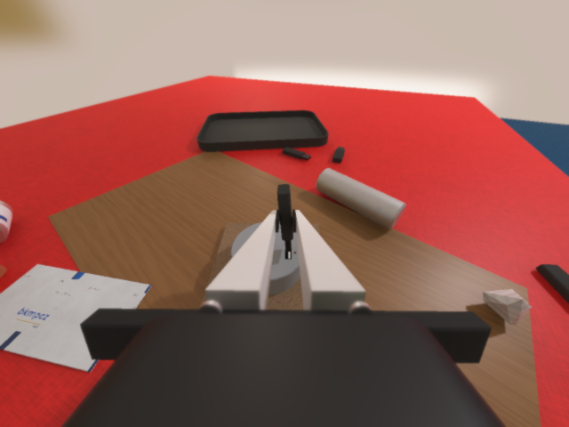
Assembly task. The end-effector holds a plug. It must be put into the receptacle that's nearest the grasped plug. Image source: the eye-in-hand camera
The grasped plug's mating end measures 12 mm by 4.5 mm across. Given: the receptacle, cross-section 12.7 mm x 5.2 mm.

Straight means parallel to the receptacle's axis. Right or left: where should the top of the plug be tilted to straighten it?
right

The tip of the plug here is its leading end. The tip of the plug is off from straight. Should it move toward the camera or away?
away

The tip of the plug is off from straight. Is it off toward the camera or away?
toward

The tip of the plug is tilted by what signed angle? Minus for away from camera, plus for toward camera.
+11°
